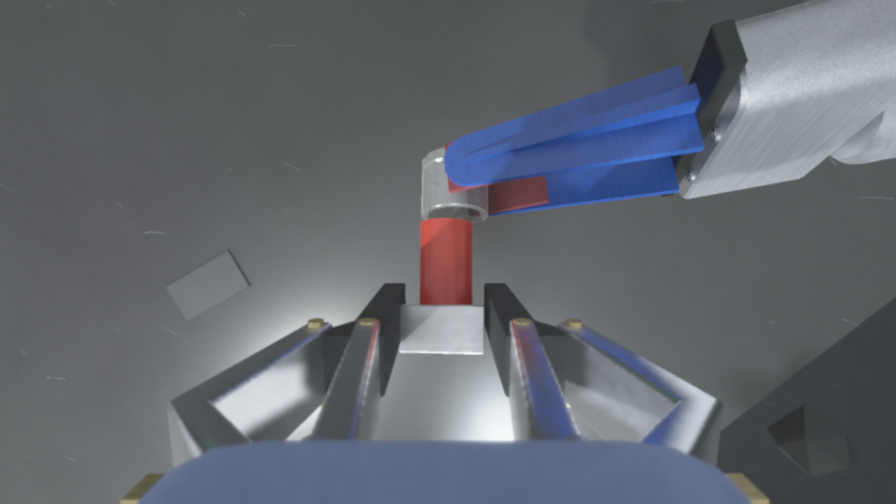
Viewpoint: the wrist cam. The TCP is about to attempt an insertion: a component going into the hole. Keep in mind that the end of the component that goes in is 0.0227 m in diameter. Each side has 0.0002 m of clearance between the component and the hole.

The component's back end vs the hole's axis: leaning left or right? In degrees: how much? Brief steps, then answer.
Tip at (446, 223)
50 mm back along its center line: (445, 339)
If it were straight, that would be at (446, 339)
The difference has a component of 0.8 px left
At about 2.41 px/mm, that's 0.8 / 2.41 = 0.3 mm
Its back end leans asin(0.3 / 50) = 0° that way
=> 0°
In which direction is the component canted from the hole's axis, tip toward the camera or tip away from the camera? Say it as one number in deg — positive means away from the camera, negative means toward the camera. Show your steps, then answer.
If it were straight, the component would be seen about 71° from end-on
It's seen about 79° from end-on
Its back end leans 79 - 71 = 8° away from the camera, so its tip points toward the camera
=> -8
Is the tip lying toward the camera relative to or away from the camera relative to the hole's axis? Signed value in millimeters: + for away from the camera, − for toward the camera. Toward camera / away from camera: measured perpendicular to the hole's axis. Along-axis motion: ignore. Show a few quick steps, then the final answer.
Tip at (446, 223), hole at (454, 217)
Gap along the axis ≈ 4.1 mm
Pushed straight in, it lands at (446, 214)
Its miss has a component of 2.5 px toward the camera
Scale that way ≈ 0.79 px/mm
Offset = 2.5 / 0.79 = 3.2 mm
=> -3.2
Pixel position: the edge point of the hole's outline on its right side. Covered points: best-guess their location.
(480, 216)
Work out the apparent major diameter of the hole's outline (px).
51
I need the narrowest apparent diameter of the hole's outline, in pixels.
18
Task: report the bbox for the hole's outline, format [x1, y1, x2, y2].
[429, 207, 480, 225]
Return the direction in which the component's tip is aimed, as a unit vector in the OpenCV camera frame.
[0.01, -0.99, 0.12]
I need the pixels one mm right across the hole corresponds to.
2.2
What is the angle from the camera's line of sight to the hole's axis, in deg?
70
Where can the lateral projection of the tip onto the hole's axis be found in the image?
(454, 225)
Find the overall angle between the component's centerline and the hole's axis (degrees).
8
